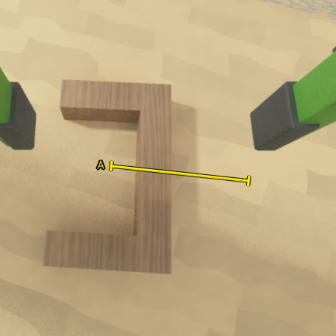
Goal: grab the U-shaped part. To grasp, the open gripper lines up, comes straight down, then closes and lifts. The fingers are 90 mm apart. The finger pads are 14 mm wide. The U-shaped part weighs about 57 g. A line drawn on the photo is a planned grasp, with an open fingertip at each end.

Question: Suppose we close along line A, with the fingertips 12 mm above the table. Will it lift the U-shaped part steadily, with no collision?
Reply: Yes.
